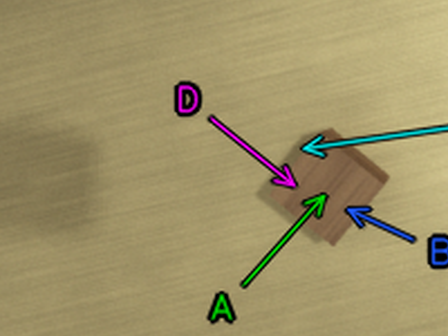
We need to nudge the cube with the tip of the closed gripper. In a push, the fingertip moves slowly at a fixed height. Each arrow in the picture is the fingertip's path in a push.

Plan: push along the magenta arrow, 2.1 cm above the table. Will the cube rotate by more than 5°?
Yes.

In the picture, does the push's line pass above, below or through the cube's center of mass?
Below it

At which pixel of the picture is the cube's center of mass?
(332, 185)

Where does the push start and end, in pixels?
From (211, 118) to (293, 185)
